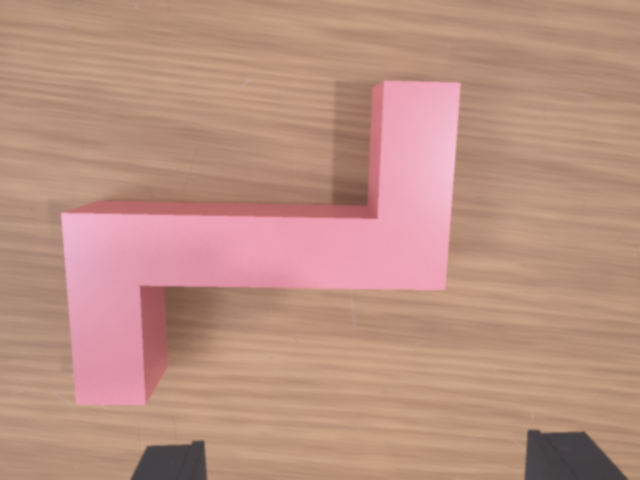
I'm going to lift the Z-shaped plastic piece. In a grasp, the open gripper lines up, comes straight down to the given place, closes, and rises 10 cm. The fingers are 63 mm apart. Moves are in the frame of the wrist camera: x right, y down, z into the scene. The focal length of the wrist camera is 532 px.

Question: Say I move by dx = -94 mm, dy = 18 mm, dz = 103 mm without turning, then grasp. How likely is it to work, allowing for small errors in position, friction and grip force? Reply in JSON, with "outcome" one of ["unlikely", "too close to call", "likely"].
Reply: {"outcome": "too close to call"}

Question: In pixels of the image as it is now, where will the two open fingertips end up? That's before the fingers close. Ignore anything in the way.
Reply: (23, 405) and (184, 400)
